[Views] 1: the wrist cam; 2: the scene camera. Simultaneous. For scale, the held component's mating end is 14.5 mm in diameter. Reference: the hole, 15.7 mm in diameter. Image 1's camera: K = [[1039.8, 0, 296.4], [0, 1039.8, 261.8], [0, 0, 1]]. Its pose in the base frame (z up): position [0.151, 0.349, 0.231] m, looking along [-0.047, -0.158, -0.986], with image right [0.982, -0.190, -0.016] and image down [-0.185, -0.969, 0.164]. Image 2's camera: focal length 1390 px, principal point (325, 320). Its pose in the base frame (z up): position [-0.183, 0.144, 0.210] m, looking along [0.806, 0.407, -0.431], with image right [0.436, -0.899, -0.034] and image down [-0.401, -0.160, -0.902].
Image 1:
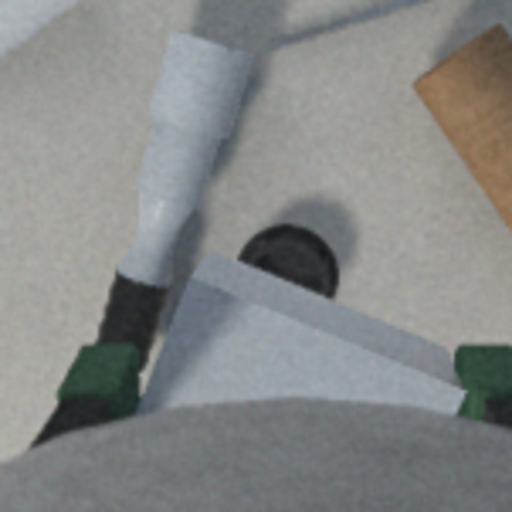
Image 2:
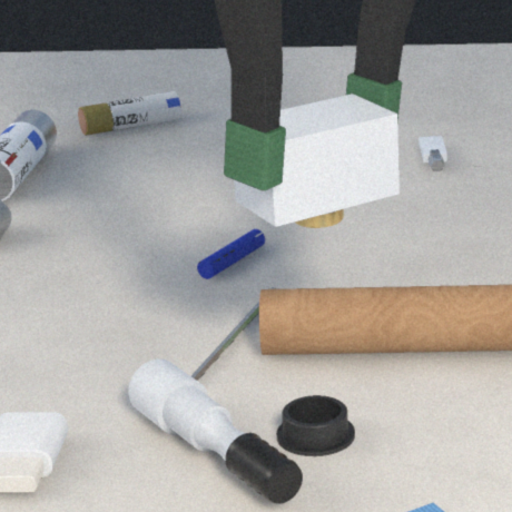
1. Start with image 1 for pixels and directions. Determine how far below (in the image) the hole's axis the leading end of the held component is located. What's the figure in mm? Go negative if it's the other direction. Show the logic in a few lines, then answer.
Leading end at (302, 356), hole at (285, 283)
Gap along the axis ≈ 59.7 mm
Pushed straight in, it lands at (305, 286)
Its miss has a component of 3.7 px toward the bottom of the picture
Scale that way ≈ 4.52 px/mm
Offset = 3.7 / 4.52 = 0.8 mm
=> +0.8
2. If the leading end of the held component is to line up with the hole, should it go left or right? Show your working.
Leading end at (302, 356), hole at (285, 283)
Gap along the axis ≈ 59.7 mm
Pushed straight in, it lands at (305, 286)
Its miss has a component of 19.6 px right
Scale that way ≈ 4.6 px/mm
Offset = 19.6 / 4.6 = 4.3 mm
=> Left
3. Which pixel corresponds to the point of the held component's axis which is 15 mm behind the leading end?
(299, 382)
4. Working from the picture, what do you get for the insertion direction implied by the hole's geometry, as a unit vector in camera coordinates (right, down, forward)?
[0.02, -0.16, 0.99]
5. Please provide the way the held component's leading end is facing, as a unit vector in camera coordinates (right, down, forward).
[0.04, -0.16, 0.99]
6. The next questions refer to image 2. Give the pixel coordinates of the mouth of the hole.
(314, 410)
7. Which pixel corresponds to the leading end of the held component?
(318, 218)
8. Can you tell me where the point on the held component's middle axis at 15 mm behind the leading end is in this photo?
(315, 168)
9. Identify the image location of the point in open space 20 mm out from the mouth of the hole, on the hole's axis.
(312, 350)
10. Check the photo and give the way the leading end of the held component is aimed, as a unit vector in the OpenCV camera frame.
[0.05, 0.89, 0.44]
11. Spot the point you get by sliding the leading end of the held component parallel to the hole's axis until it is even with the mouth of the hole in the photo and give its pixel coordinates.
(325, 405)
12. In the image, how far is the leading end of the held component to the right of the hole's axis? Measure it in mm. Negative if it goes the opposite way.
+3.3
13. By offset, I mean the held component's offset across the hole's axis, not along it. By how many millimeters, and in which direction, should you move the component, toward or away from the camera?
2.8 mm toward the camera
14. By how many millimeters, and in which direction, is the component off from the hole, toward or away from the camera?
2.8 mm away from the camera
